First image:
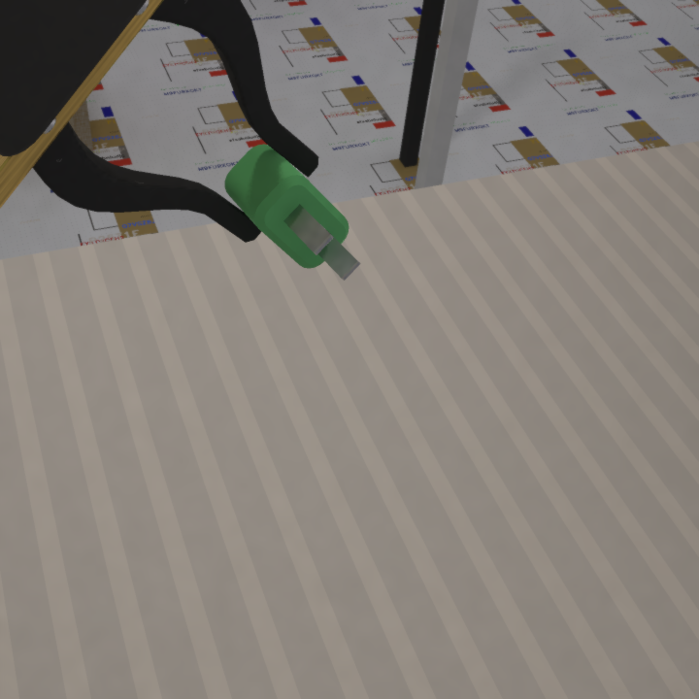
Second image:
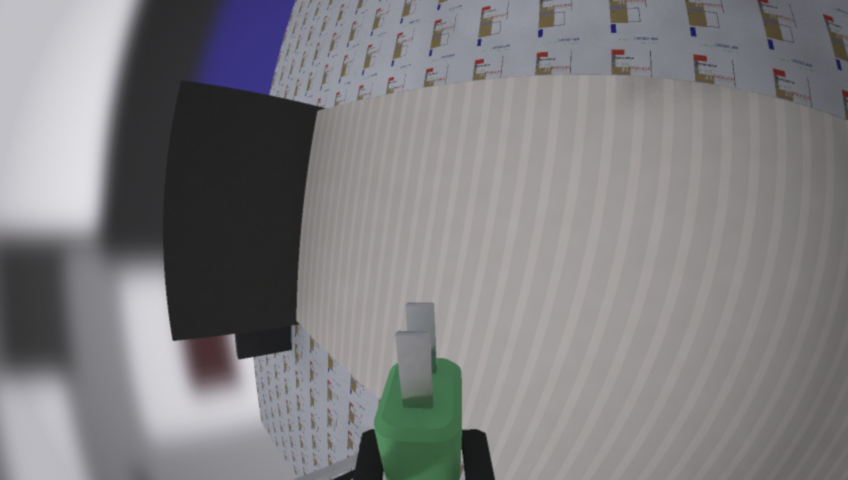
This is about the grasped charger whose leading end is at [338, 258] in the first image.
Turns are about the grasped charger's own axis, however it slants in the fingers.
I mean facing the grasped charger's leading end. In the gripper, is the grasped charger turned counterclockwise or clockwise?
Clockwise
